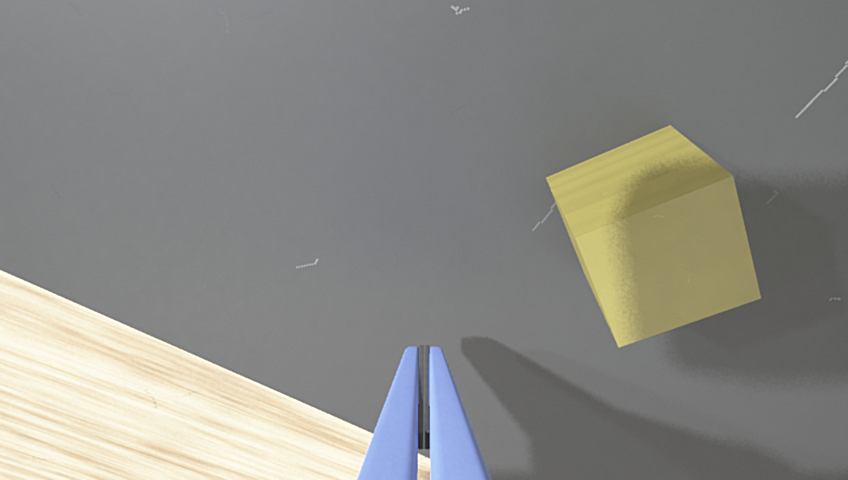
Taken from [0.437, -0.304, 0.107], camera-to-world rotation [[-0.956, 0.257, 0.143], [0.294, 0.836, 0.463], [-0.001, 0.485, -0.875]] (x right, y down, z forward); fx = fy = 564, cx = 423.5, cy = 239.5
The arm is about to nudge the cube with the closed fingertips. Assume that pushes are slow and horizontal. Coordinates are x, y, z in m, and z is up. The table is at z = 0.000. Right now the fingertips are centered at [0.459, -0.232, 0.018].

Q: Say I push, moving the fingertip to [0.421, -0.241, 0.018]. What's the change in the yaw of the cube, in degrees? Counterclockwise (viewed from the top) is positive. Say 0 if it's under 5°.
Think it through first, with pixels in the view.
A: The push goes from [424, 353] to [603, 269].
In the view, it goes mostly right.
The center of mass is at [645, 233]. Projected to the push's height, it's at [655, 247].
The push's line passes through the center of mass.
Pushing right, through the center of mass, slides it with almost no turn.
Answer: 0
